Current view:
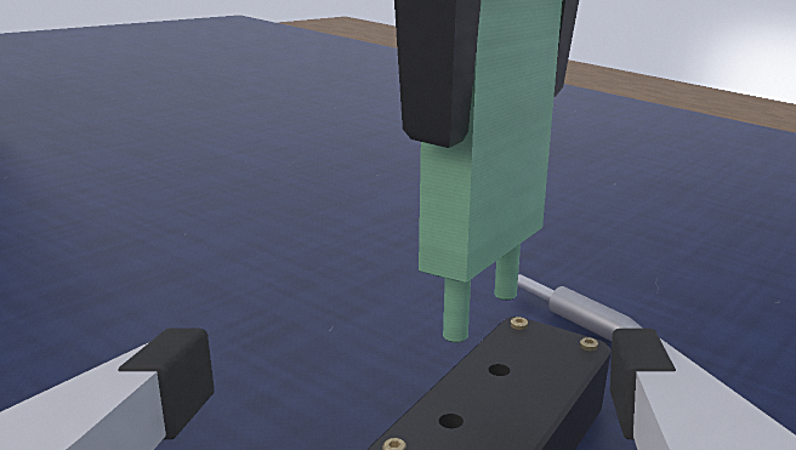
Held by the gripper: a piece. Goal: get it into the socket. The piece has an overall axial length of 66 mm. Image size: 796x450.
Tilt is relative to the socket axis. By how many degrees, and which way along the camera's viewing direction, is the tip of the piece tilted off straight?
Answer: 2° toward the camera
